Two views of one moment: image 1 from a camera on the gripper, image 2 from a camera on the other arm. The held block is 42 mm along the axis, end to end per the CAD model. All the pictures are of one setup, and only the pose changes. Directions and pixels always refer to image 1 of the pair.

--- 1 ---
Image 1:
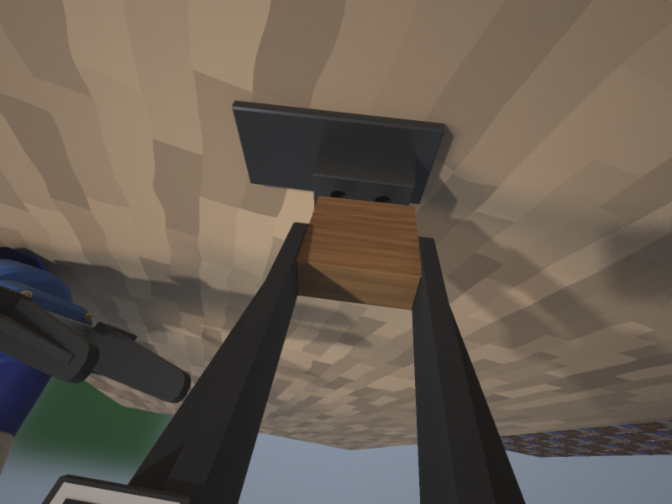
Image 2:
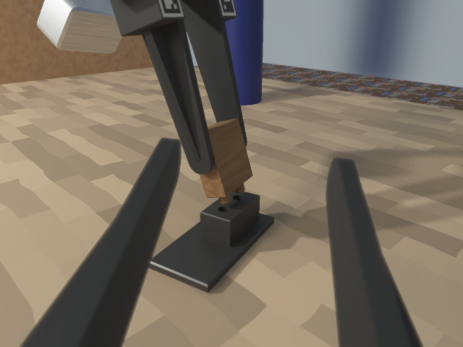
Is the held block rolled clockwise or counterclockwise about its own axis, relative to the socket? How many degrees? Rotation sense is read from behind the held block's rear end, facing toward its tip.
Counterclockwise, 1.2°
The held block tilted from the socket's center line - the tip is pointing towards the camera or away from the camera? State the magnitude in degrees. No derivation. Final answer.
Away, 17.1°
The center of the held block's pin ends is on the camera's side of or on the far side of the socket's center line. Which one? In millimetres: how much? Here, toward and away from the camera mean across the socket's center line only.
0 mm
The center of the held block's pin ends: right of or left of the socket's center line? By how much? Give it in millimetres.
Right, 2 mm
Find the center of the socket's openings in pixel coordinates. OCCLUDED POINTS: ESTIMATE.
(360, 199)
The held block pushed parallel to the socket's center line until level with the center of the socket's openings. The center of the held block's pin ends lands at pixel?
(366, 201)

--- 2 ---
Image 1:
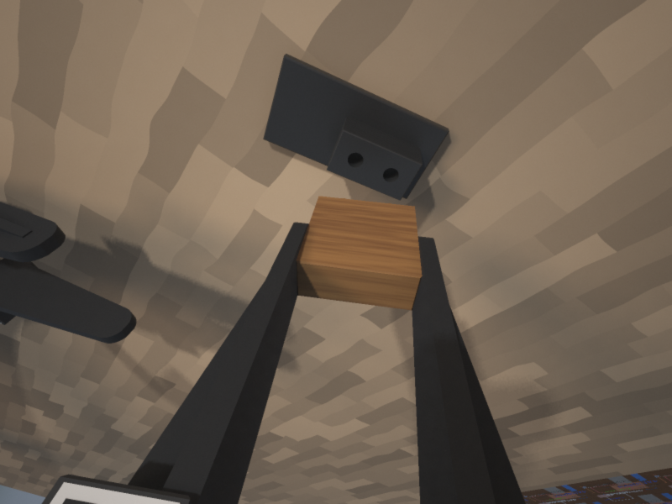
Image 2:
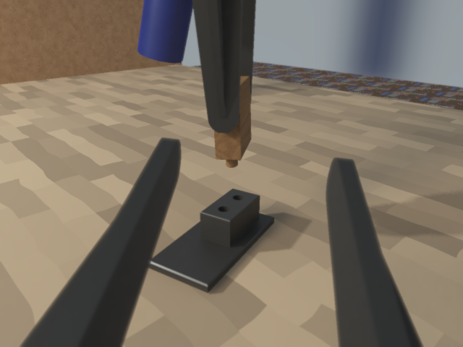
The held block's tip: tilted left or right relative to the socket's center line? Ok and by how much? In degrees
Right, 0.4°
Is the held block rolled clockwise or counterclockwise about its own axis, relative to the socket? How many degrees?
Counterclockwise, 18.7°
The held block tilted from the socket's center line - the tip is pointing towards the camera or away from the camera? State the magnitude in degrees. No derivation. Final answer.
Away, 2.3°
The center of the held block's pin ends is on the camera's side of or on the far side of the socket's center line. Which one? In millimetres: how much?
Far side, 2 mm
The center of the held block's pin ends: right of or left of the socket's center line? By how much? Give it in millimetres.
Left, 2 mm
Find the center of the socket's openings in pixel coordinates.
(373, 167)
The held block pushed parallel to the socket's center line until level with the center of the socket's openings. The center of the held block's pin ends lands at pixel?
(369, 172)

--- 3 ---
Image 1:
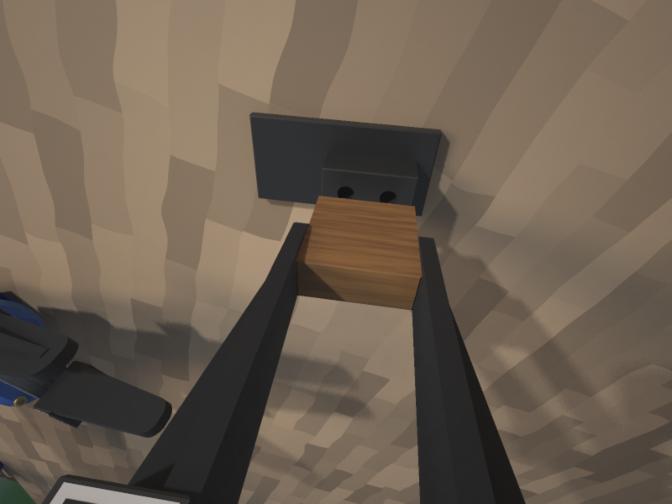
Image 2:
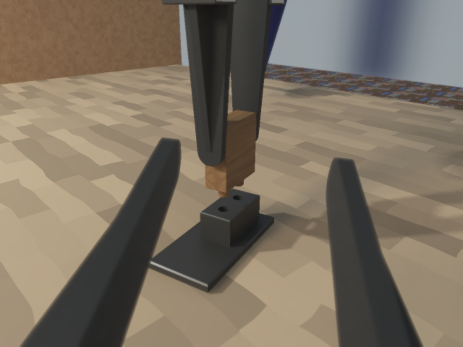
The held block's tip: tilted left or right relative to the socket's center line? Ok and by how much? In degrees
0.0°
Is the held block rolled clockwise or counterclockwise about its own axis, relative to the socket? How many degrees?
0.0°
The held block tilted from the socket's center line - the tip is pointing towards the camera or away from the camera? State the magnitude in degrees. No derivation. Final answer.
0.0°
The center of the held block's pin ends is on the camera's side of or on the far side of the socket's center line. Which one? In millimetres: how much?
0 mm
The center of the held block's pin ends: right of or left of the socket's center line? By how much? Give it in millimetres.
0 mm
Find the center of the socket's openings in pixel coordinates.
(366, 196)
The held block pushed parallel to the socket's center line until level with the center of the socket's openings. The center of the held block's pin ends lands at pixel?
(366, 196)

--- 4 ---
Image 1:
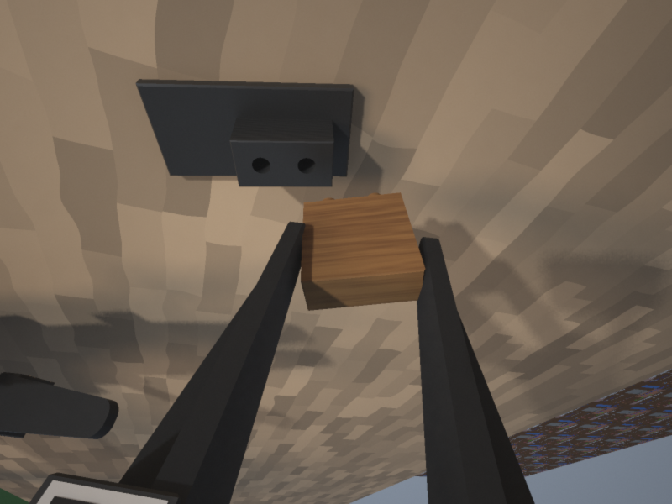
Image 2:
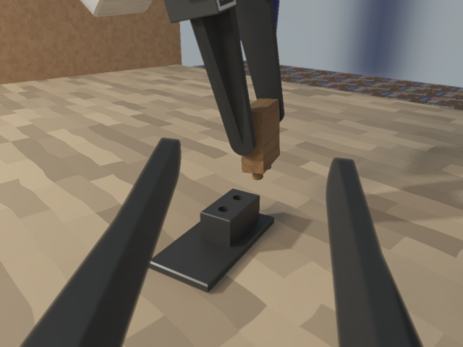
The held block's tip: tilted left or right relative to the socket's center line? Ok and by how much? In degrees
Right, 0.6°
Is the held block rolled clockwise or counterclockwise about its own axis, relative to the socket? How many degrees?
Counterclockwise, 7.8°
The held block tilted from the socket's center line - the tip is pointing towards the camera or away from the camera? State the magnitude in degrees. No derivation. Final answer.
Away, 3.5°
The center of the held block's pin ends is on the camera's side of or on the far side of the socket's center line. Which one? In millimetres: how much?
Far side, 8 mm
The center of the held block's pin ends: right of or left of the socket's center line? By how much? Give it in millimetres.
Right, 24 mm
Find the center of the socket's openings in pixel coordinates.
(284, 165)
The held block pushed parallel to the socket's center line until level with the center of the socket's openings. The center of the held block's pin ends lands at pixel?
(349, 182)
